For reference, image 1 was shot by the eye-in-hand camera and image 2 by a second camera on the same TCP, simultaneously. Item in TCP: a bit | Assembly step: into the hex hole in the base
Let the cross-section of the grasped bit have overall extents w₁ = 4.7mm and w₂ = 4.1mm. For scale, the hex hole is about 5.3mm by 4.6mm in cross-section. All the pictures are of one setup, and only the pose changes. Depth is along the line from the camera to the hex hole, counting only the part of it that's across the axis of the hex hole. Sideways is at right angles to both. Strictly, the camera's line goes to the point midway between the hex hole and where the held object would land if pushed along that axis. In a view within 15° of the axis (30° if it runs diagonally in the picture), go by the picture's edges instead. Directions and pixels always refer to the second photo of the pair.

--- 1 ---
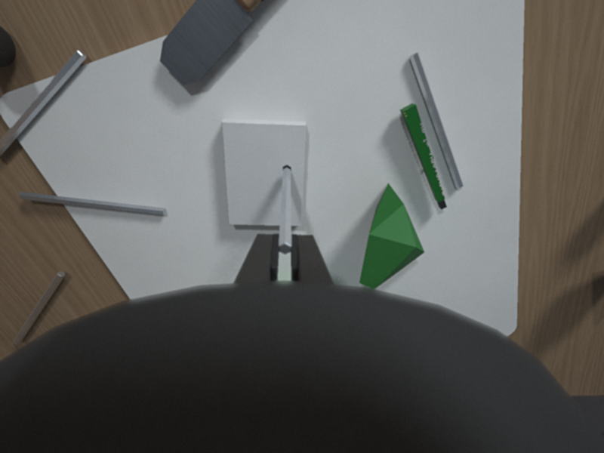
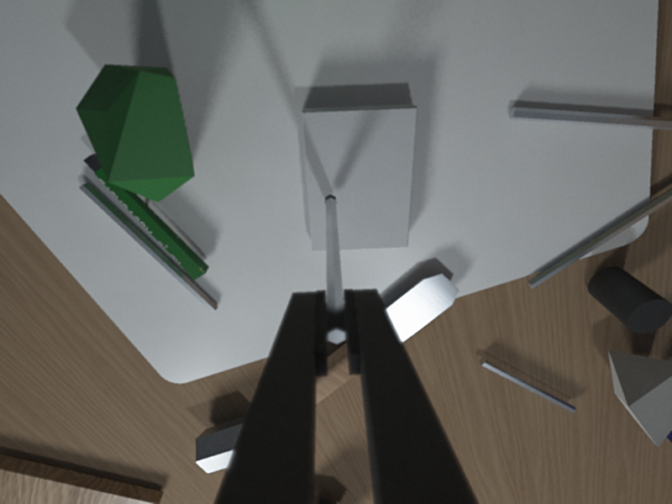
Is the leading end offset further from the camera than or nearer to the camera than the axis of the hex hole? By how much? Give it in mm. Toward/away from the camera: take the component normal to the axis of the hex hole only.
0.0 mm
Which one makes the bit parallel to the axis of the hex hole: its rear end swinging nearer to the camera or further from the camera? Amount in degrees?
0°
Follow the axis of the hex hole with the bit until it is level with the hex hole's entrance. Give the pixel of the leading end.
[330, 200]

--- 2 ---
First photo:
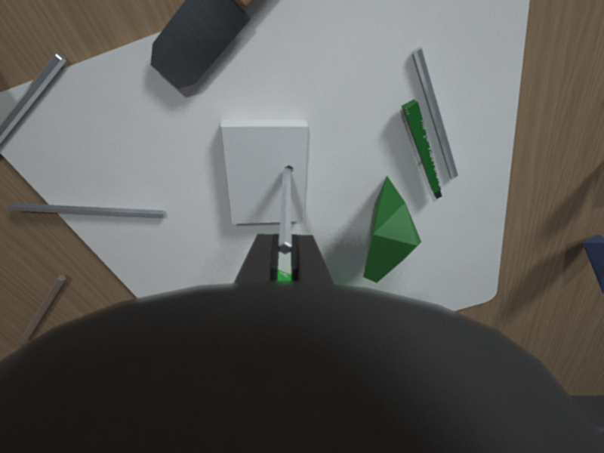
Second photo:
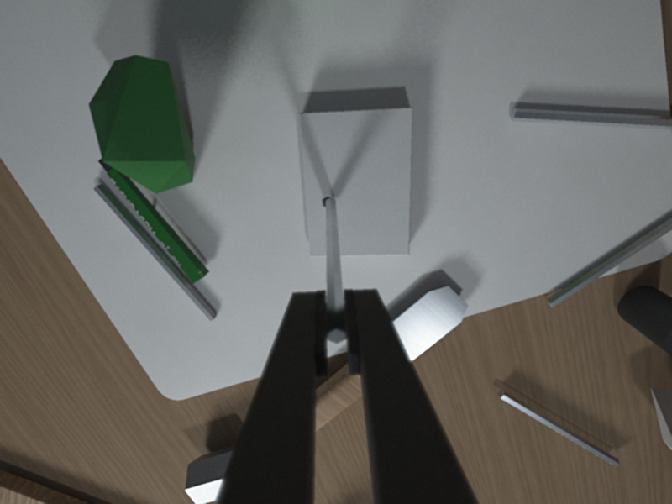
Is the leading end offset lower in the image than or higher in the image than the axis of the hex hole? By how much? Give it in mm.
higher, 0.1 mm
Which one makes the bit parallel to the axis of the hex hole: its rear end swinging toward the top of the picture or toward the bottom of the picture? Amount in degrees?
up, 8°
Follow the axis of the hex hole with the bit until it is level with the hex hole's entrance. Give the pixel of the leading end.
[331, 201]

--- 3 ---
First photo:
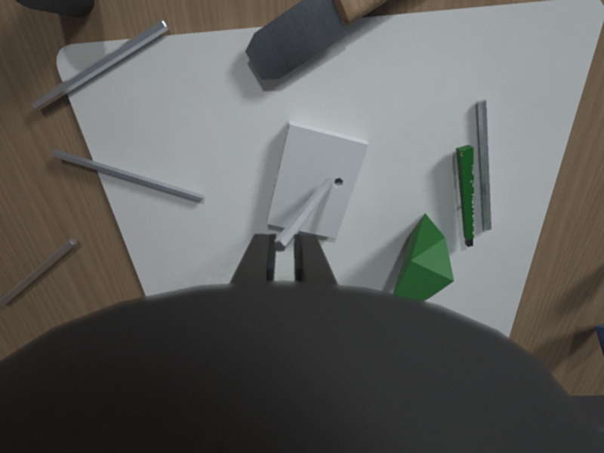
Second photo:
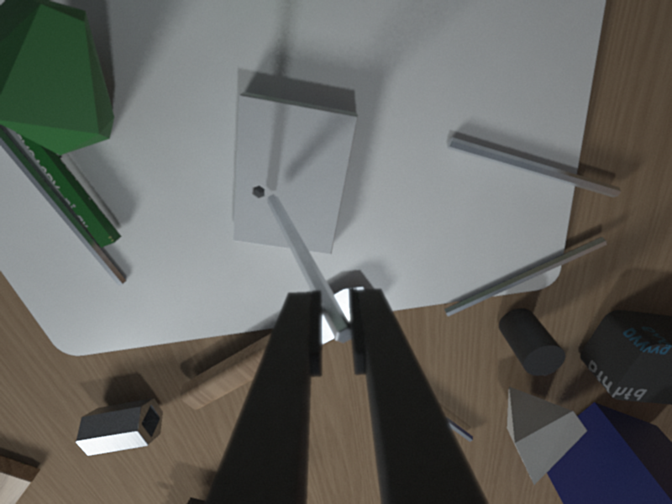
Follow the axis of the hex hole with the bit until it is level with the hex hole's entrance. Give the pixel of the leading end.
[273, 195]

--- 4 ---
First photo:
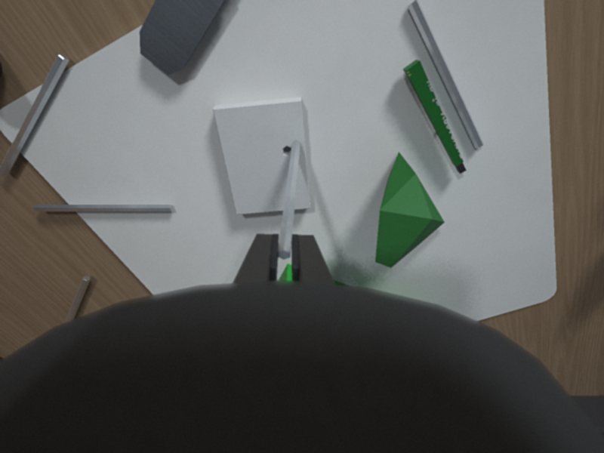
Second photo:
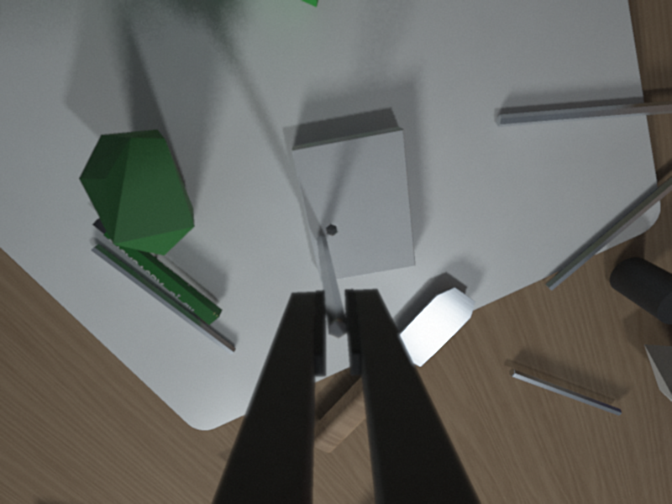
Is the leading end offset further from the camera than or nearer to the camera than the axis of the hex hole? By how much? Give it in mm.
further, 4.3 mm
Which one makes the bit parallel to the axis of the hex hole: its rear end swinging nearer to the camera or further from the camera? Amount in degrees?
further, 9°
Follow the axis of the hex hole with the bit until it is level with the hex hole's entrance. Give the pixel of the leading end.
[321, 239]

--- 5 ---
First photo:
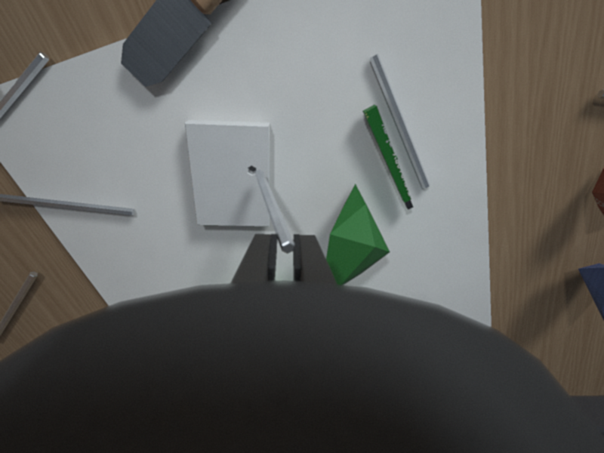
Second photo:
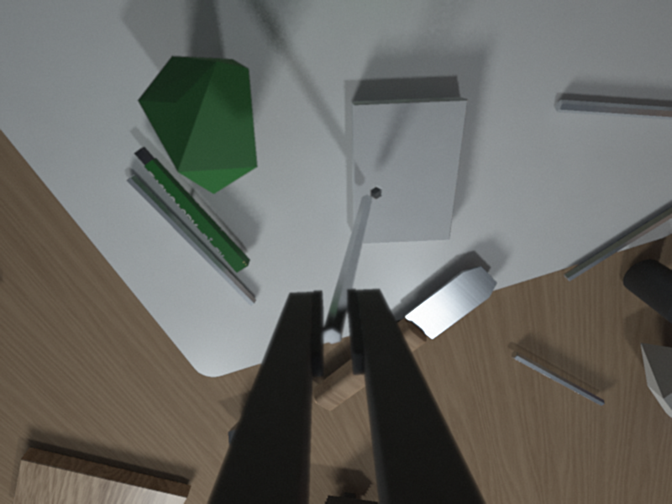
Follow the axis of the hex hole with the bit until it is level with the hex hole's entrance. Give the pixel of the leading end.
[365, 194]
